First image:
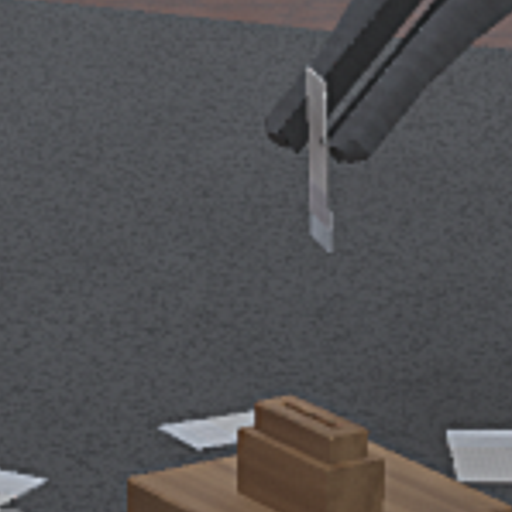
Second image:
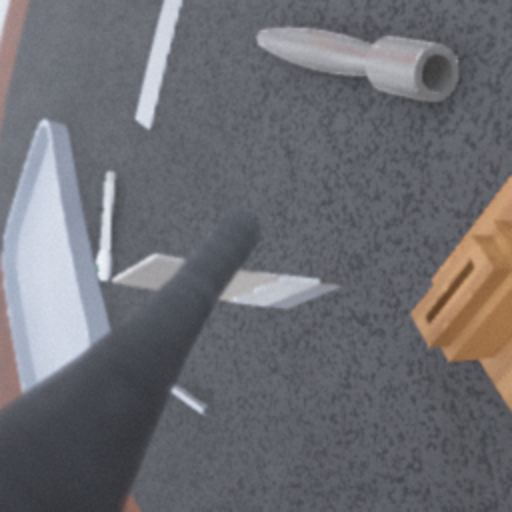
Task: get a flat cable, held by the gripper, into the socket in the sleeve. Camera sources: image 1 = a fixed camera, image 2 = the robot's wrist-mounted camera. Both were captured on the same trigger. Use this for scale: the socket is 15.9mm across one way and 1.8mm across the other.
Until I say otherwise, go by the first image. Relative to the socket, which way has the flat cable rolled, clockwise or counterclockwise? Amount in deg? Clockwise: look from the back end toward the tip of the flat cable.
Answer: clockwise, 24°
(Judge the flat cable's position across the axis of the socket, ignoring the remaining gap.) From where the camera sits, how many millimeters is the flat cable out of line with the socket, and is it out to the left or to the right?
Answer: 1.2 mm, to the right
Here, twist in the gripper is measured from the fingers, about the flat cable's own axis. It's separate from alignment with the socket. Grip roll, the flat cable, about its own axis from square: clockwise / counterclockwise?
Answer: clockwise
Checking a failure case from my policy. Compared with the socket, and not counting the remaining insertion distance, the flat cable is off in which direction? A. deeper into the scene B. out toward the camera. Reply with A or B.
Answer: A
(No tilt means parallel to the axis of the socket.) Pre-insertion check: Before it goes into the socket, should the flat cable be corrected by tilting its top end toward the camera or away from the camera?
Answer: Its top end should be tilted 2° toward the camera.
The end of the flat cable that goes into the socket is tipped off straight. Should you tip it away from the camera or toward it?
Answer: away
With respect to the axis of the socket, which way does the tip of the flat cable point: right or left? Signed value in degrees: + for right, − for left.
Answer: +3
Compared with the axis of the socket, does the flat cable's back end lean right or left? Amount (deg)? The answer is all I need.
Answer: left, 3°
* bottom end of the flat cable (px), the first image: [321, 244]
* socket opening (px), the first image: [310, 414]
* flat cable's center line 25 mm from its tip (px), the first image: [315, 96]
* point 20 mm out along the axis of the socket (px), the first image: [313, 299]
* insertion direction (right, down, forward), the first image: [-0.01, 0.99, 0.17]
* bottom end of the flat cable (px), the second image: [313, 296]
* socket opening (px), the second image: [448, 292]
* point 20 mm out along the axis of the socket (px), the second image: [352, 290]
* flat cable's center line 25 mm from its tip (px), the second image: [158, 273]
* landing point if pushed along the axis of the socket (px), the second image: [458, 298]
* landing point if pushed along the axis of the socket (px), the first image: [318, 410]
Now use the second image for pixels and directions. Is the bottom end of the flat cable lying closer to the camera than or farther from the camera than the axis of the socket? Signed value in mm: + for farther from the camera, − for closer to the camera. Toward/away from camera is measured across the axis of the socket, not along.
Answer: -2.6
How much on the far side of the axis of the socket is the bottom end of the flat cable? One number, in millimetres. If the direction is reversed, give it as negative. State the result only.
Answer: -2.6
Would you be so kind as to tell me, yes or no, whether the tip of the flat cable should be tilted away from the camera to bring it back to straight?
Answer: No
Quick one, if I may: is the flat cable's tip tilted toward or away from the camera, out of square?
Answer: Away
